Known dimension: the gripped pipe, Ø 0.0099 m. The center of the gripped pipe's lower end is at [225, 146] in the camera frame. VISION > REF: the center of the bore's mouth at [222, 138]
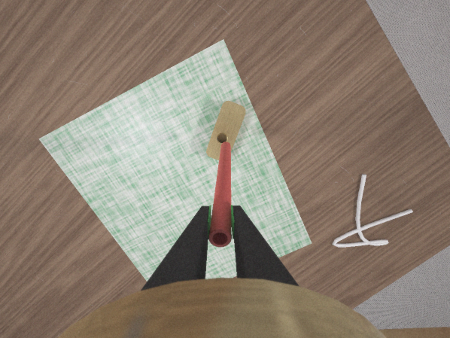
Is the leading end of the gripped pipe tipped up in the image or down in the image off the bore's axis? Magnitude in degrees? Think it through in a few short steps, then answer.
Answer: Leading end at [225, 146]
50 mm back along its center line: [224, 164]
If it were straight, that would be at [227, 157]
The difference has a component of 7.5 px down in the image
At about 1.24 px/mm, that's 7.5 / 1.24 = 6.0 mm
Its rear end leans asin(6.0 / 50) = 7° that way, so its leading end points up in the image
=> 7 degrees up
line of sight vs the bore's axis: 8 degrees
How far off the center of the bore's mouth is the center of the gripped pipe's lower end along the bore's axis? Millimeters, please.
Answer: Can't tell exactly from nearly end-on: about 34 to 61 mm. A look from the side would help.
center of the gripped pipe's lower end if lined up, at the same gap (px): [222, 144]
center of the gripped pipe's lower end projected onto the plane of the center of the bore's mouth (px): [225, 140]
